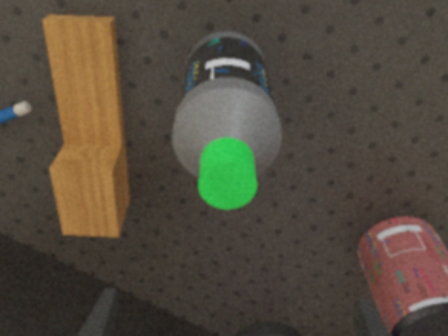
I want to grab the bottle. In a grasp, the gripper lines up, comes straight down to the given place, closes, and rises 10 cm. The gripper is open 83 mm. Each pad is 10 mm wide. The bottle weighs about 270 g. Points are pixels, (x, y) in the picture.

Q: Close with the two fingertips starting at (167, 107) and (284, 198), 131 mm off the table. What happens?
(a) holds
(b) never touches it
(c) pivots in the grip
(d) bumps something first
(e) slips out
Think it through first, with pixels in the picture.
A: Way in: clear.
The fingers overlap it by 23 mm from their tips.
Width at the pads: 27 mm
Once gripped, the pads press on it head-on.
Weight: about 270 g
Center of mass: (225, 106), 4 mm horizontally from the middle of where it's gripped
The pads can hold that.
Answer: a
